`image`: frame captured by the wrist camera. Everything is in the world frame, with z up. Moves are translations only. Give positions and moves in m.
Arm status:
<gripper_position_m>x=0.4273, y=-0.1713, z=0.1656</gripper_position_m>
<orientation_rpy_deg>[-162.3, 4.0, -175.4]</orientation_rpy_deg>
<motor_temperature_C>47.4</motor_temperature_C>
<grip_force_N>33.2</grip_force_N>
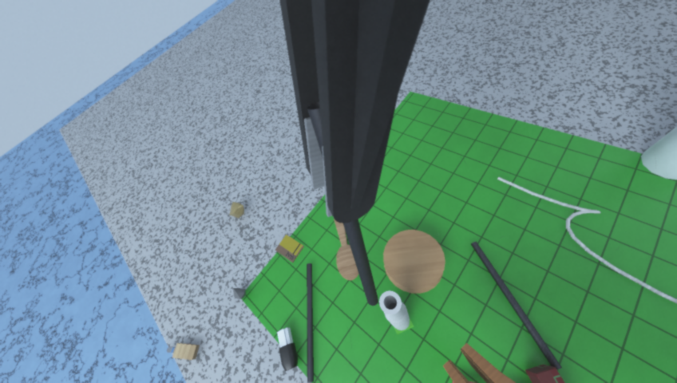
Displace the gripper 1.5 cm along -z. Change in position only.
x=0.0000, y=0.0000, z=-0.0150
